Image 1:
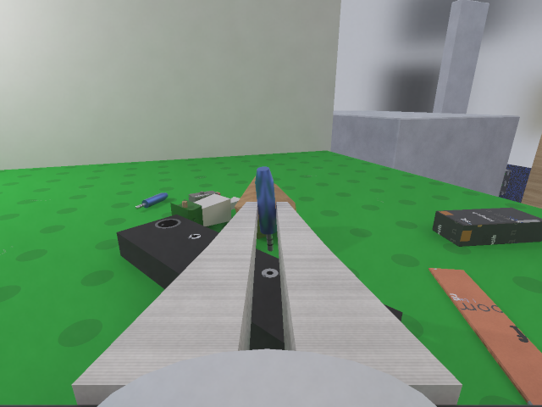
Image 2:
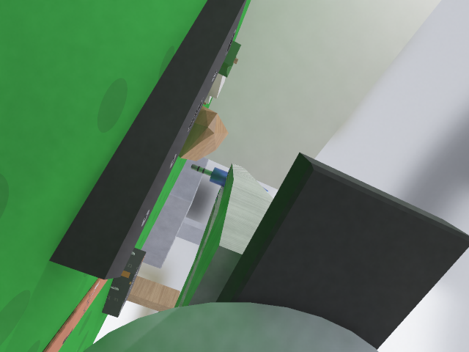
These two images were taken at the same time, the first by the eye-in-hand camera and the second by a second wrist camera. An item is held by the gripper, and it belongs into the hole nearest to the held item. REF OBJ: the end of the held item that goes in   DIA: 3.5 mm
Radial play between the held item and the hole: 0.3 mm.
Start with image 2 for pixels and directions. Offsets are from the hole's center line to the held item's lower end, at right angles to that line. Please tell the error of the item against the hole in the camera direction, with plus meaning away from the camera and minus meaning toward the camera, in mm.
+6.5 mm
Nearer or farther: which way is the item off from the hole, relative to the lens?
Farther
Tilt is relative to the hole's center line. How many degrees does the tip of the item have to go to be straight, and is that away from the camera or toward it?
9.2°, toward the camera
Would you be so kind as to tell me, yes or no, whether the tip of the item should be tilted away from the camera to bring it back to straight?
No
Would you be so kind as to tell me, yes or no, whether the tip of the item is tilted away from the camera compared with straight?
Yes
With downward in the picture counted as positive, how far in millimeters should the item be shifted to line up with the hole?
+1.7 mm
